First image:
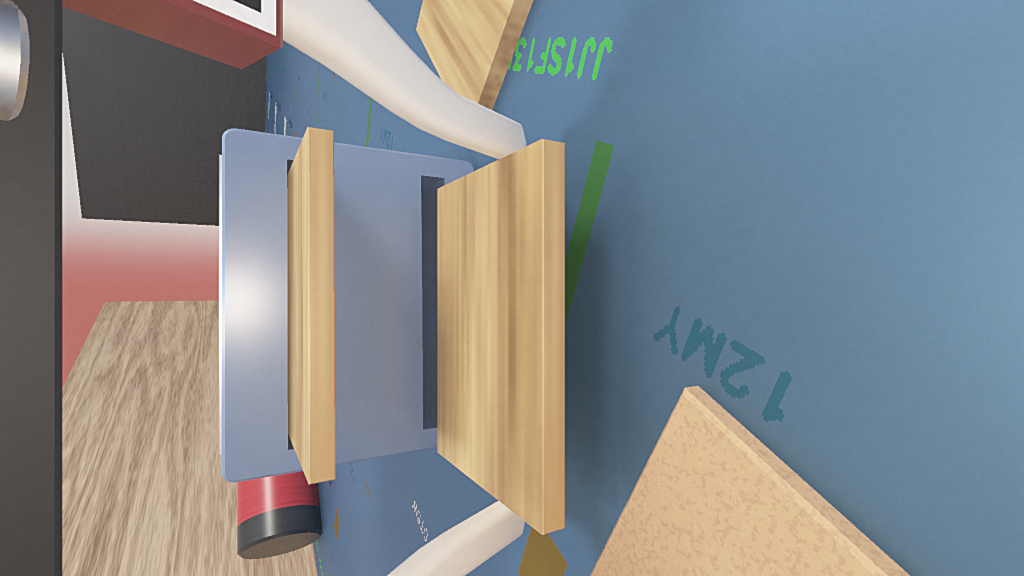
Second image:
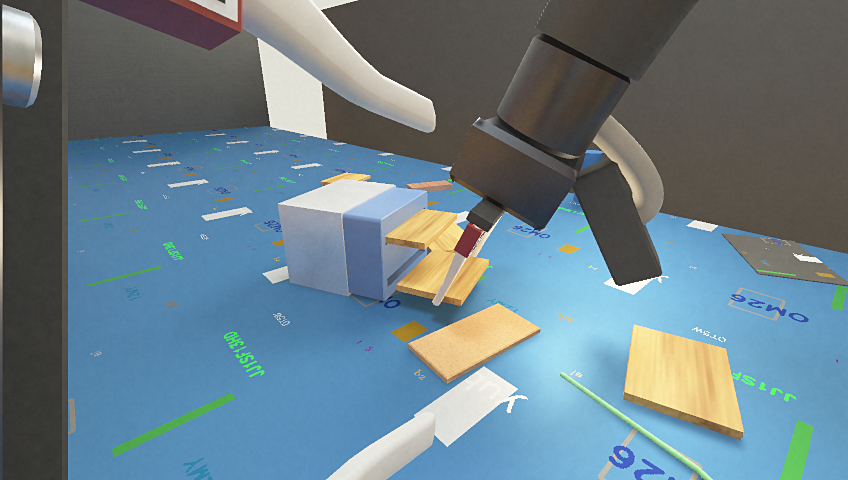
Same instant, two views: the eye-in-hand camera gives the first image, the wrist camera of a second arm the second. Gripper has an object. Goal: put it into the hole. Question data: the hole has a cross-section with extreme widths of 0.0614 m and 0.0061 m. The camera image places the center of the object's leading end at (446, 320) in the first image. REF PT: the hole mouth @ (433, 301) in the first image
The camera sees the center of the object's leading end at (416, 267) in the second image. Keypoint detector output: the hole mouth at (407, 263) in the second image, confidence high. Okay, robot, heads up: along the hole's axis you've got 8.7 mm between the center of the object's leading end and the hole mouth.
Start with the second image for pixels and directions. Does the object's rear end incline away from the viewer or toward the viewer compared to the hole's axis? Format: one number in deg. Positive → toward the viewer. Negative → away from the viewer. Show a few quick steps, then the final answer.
If it were straight, the object would be seen about 68° from end-on
It's seen about 67° from end-on
Its rear end leans 68 - 67 = 1° toward the viewer, so its leading end points away from the viewer
=> 1
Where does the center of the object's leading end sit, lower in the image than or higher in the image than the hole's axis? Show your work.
Leading end at (416, 267), hole at (407, 263)
Gap along the axis ≈ 8.7 mm
Pushed straight in, it lands at (405, 265)
Its miss has a component of 2.4 px toward the bottom of the picture
Scale that way ≈ 1.43 px/mm
Offset = 2.4 / 1.43 = 1.7 mm
=> lower
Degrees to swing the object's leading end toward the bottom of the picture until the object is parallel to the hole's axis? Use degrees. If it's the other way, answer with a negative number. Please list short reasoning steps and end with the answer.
Leading end at (416, 267)
30 mm back along its center line: (457, 276)
If it were straight, that would be at (458, 275)
The difference has a component of 0.8 px toward the bottom of the picture
At about 1.52 px/mm, that's 0.8 / 1.52 = 0.5 mm
Its rear end leans asin(0.5 / 30) = 1° that way, so its leading end points toward the top of the picture
=> 1
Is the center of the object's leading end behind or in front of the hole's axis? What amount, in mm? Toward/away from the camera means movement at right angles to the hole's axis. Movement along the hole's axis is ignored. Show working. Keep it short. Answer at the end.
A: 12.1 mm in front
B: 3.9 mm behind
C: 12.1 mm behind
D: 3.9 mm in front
The second image: leading end at (416, 267), hole at (407, 263)
The first image: leading end at (446, 320), hole at (433, 301)
Let g be the gap along the axis, d the offset away from the second image's camera, and s the offset downward in the second image
s ≈ 1.7 mm
In the second image it looks 6.5 mm out along the axis: 0.92 g + 0.39 d = 6.5
In the first image it looks 4.2 mm across the axis (down is positive): -0.88 d + 0.47 s = 4.2
Solving: g = 8.7 mm, d = -3.9 mm
=> D
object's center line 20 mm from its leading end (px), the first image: (485, 326)
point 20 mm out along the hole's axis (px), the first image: (468, 301)
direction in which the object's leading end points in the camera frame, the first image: [-0.50, 0.00, 0.87]
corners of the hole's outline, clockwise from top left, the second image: (387, 279), (424, 244), (424, 251), (387, 287)
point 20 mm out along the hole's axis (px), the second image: (434, 268)
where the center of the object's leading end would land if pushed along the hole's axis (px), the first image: (432, 319)
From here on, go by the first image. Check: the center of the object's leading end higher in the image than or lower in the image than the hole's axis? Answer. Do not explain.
lower
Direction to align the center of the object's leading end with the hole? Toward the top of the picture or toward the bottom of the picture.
up
